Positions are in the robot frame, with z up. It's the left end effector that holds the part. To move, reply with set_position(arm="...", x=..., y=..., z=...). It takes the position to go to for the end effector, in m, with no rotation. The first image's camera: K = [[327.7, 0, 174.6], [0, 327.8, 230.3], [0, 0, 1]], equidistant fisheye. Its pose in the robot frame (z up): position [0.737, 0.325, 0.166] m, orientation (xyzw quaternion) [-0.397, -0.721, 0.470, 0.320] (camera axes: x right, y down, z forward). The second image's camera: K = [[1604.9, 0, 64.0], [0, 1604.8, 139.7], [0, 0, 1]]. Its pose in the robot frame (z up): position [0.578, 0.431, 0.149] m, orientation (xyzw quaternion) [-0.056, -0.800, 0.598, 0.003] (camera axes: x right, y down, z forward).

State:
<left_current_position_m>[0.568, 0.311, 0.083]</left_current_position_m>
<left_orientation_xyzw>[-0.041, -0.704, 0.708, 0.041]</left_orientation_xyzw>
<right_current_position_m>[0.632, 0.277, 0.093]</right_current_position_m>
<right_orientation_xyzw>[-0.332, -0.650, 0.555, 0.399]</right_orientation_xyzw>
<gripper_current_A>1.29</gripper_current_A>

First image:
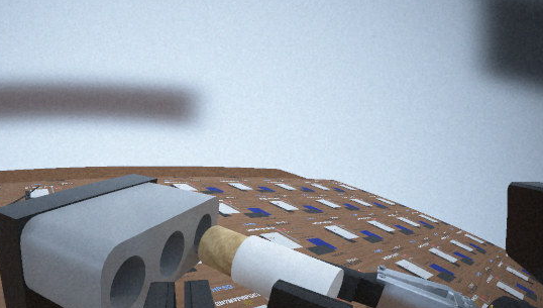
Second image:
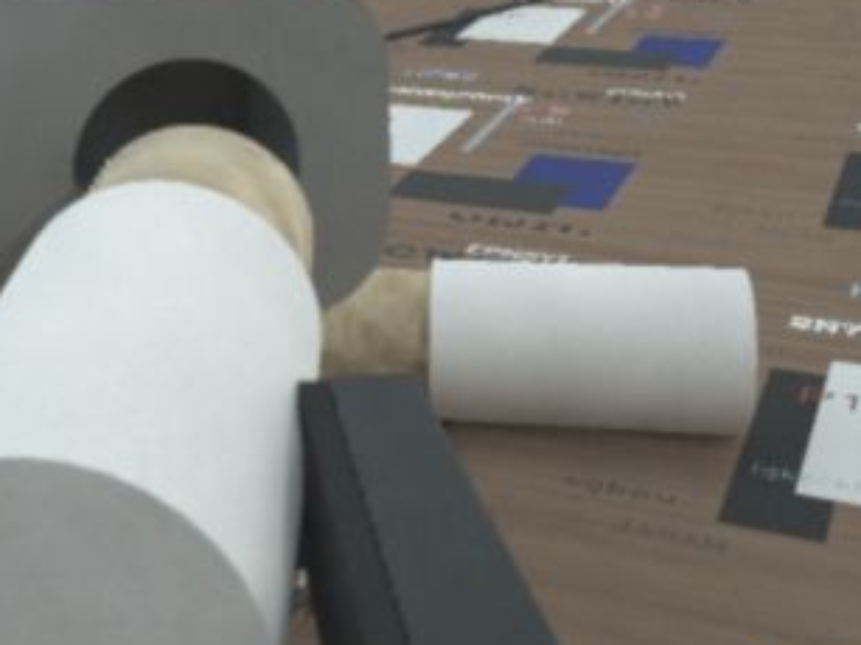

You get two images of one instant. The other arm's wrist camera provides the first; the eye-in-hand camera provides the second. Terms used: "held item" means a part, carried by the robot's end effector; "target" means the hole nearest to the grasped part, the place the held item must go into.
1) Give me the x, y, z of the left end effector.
[0.568, 0.311, 0.083]
